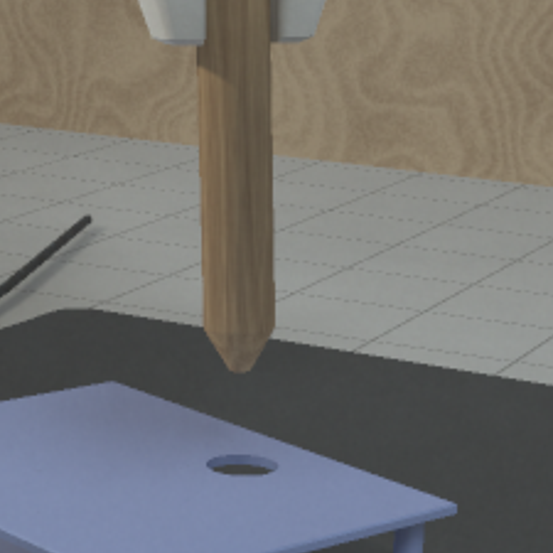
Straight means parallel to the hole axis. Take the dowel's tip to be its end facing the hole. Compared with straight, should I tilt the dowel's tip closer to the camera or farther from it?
Farther from the camera.

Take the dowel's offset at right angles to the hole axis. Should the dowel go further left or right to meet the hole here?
right

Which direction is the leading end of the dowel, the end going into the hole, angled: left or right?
right

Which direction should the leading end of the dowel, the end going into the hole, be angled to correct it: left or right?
left

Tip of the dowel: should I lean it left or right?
Left.
